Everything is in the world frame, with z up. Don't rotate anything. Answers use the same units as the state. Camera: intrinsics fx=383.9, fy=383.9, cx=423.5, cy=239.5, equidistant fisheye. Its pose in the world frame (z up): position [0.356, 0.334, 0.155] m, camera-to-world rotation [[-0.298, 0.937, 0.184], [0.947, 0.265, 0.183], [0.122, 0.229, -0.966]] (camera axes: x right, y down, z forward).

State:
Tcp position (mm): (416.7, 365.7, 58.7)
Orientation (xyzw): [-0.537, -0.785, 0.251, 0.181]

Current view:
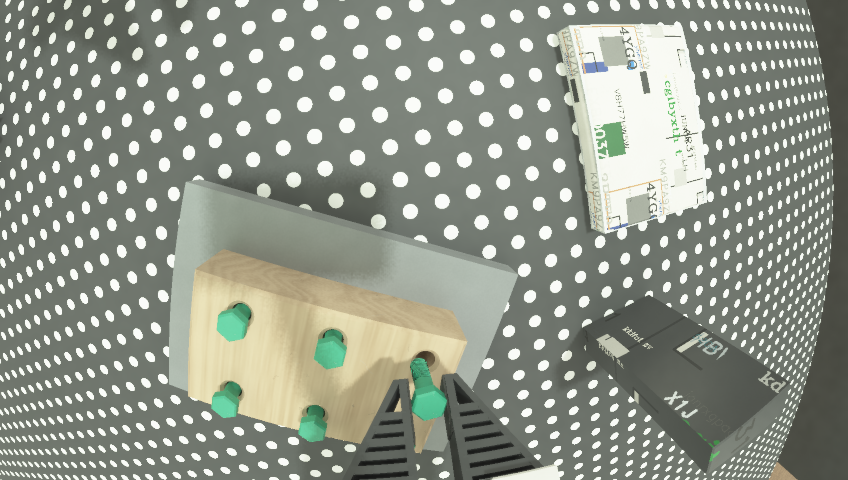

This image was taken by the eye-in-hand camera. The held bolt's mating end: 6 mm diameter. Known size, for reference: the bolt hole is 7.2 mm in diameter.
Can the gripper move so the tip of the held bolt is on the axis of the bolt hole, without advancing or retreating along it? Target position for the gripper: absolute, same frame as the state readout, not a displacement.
(416.2, 368.3, 58.7)

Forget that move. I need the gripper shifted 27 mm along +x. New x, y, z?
(443.7, 365.7, 58.7)
